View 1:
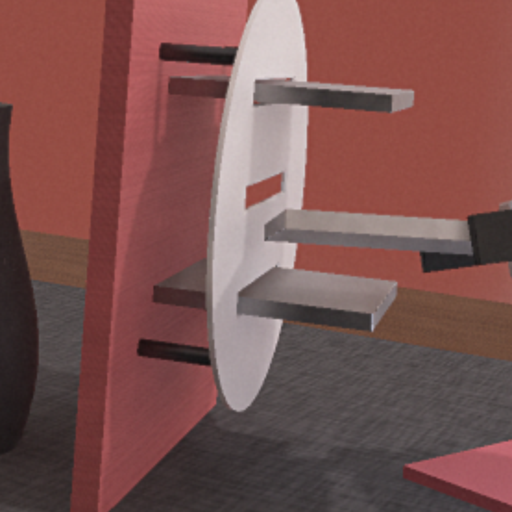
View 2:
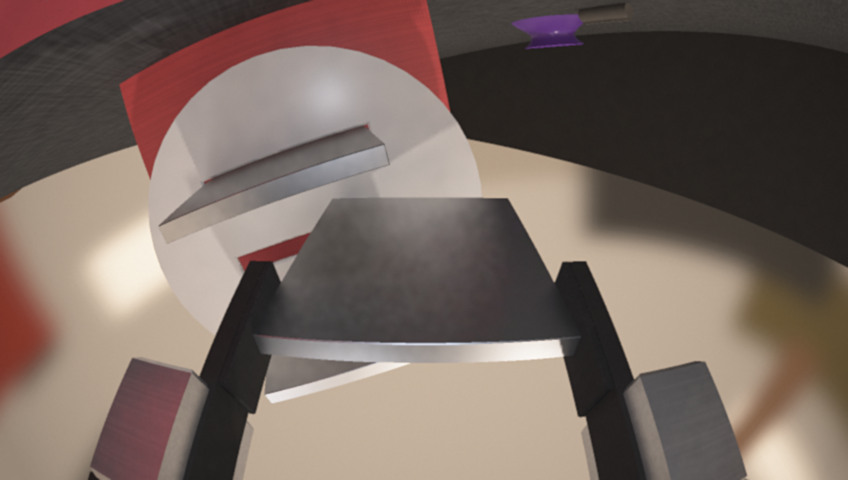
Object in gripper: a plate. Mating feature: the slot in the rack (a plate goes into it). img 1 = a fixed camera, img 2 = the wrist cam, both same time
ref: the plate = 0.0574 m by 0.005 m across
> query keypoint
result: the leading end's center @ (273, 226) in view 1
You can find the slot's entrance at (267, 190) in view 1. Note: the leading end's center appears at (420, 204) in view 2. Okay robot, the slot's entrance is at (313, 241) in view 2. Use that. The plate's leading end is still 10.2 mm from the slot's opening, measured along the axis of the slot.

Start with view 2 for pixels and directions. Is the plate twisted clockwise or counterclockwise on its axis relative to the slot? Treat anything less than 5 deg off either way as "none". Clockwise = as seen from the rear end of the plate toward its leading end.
Clockwise
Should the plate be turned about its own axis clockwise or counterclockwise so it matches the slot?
Counterclockwise
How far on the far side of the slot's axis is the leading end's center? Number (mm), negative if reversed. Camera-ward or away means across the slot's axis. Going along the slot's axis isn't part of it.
-6
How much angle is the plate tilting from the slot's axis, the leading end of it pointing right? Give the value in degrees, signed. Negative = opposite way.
16
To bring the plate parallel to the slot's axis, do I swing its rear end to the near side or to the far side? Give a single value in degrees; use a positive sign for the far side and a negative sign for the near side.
-1
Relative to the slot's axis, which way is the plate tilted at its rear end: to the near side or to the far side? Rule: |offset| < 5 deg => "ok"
ok
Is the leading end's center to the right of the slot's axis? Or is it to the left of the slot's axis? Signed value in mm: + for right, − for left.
38
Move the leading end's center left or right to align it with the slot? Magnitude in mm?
Left, 38 mm
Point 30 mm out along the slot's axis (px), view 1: (367, 200)
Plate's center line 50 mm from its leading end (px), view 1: (458, 238)
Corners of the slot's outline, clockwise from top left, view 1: (246, 187), (287, 171), (285, 192), (244, 211)
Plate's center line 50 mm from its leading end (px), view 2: (416, 304)
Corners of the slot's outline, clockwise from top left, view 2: (236, 258), (390, 207), (394, 224), (244, 273)
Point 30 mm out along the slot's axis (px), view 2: (311, 286)
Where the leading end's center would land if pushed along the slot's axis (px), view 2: (412, 195)
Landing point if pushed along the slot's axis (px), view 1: (237, 221)
